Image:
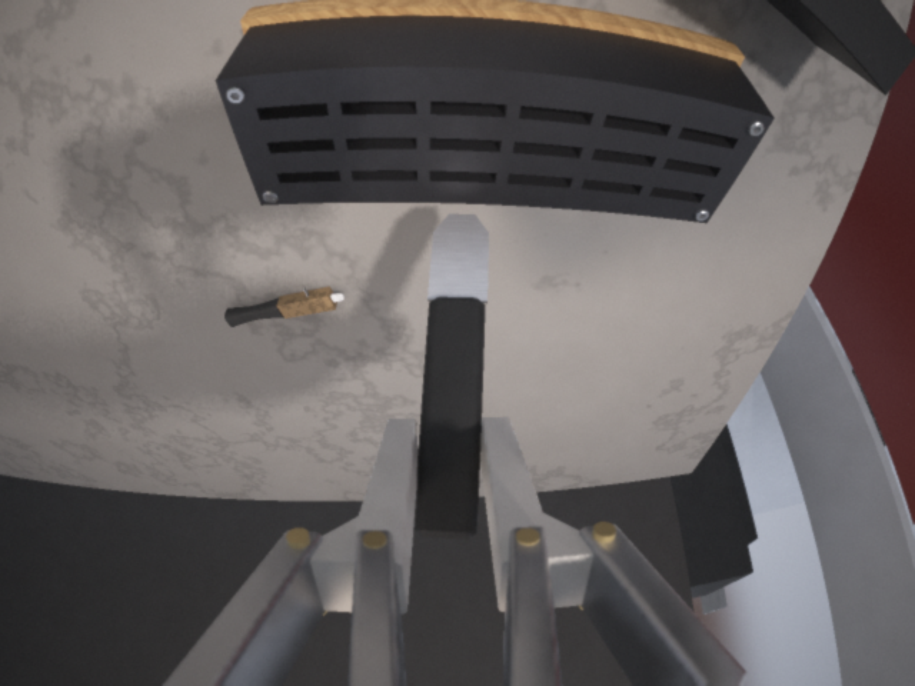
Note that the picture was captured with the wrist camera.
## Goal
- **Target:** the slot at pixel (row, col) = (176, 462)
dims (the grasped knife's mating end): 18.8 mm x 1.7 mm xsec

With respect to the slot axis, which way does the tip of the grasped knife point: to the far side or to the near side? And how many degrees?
5.3 deg to the near side
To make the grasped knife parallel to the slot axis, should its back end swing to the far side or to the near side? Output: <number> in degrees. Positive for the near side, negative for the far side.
5.3
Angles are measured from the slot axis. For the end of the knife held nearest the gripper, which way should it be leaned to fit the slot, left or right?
right
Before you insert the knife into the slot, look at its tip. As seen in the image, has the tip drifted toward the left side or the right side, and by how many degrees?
The right side, 3.0 degrees
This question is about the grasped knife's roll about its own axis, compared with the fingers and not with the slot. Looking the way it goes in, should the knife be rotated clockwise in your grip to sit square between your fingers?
Yes
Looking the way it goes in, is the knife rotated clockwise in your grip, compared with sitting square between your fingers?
No
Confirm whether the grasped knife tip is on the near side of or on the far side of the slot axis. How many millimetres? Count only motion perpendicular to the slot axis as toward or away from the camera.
13 mm to the far side
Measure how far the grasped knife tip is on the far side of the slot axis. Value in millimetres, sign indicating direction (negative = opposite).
13
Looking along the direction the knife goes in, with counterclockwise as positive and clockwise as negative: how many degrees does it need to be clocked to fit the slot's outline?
-5.0°
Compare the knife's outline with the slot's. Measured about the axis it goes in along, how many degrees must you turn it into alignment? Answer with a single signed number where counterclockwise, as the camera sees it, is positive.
-5.0 degrees
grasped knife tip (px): (462, 214)
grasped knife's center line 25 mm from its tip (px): (458, 277)
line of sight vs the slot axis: 44.2 deg
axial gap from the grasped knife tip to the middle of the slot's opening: 5 mm
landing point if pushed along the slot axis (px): (462, 203)
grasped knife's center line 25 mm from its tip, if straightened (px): (462, 273)
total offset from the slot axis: 13 mm
